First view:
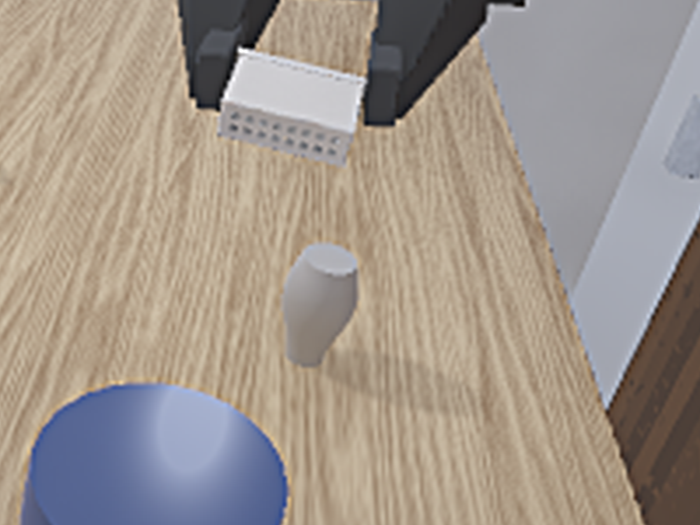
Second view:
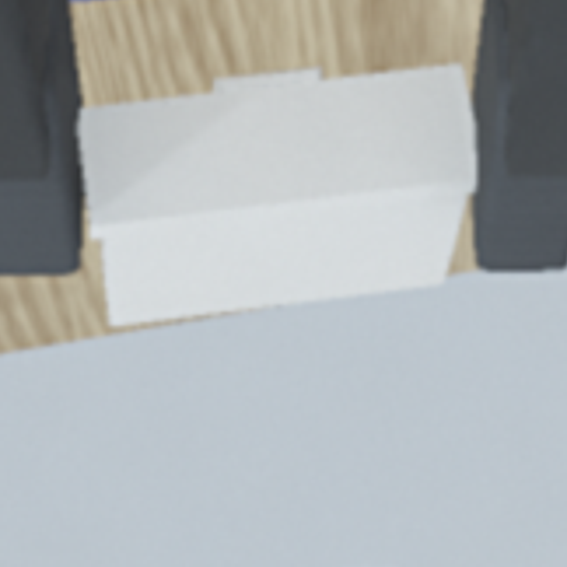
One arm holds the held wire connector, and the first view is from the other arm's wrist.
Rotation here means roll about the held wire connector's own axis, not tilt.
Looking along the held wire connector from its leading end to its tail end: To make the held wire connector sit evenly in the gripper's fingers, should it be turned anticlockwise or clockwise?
Anticlockwise

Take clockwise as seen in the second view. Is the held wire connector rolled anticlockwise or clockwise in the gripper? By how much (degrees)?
8° anticlockwise

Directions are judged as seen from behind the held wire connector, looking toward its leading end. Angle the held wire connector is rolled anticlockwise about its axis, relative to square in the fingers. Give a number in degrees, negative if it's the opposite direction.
8

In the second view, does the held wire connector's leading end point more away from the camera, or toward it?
Away

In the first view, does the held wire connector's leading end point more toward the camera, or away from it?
Toward
